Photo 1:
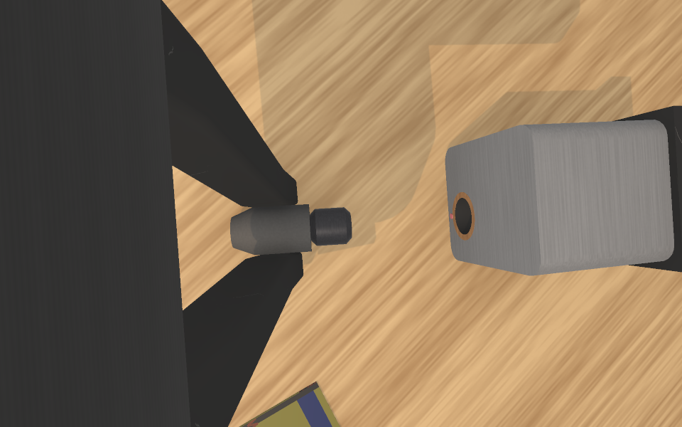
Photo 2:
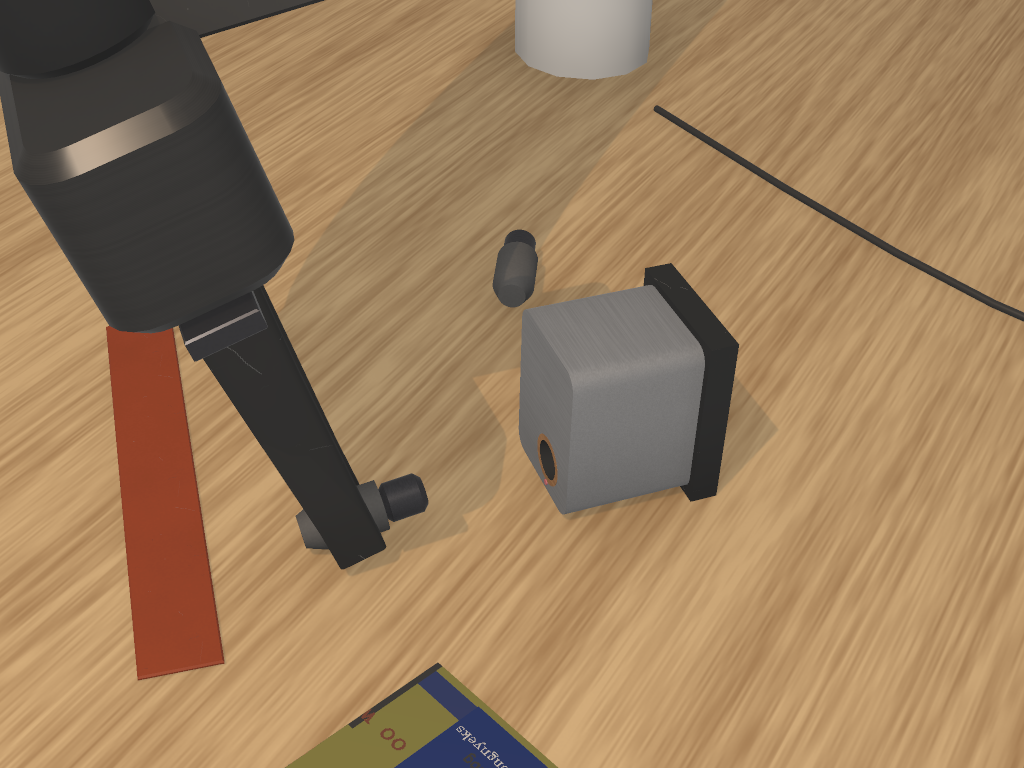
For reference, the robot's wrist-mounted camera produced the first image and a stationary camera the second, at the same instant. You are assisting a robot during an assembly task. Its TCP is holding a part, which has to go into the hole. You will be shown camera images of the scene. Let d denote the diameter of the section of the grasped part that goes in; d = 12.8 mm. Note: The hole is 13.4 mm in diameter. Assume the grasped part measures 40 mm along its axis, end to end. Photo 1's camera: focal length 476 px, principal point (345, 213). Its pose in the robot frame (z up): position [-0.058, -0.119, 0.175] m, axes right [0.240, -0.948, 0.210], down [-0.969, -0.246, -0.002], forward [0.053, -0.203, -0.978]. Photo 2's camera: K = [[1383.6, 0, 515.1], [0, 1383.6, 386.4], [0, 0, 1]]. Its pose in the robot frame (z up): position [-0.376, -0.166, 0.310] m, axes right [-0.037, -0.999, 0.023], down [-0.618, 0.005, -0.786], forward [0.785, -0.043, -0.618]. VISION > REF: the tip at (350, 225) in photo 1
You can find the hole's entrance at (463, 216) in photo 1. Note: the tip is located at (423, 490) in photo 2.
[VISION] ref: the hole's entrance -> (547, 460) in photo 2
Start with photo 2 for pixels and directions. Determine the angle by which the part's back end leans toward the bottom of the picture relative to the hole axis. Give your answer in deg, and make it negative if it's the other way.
6
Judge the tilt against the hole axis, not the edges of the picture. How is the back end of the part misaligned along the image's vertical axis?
Tilted down
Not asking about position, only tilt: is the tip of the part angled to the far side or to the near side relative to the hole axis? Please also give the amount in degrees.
Near side, 6°
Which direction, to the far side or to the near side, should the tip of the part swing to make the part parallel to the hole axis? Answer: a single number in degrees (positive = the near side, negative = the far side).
-6
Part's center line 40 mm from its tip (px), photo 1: (234, 232)
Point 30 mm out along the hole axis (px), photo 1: (384, 222)
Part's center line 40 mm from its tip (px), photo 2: (301, 531)
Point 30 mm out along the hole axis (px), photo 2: (459, 480)
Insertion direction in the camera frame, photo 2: [0.94, -0.20, 0.29]
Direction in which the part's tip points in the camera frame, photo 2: [0.93, -0.31, 0.18]
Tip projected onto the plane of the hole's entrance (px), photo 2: (547, 461)
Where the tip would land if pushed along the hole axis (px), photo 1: (462, 216)
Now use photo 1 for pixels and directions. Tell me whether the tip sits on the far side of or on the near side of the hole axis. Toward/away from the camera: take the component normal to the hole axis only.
Far side
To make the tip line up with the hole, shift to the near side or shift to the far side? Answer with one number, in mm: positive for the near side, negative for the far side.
0.7
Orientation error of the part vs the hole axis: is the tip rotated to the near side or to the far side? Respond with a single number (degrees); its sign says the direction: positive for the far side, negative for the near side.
-8
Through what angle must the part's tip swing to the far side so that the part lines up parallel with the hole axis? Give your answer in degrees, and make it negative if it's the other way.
8
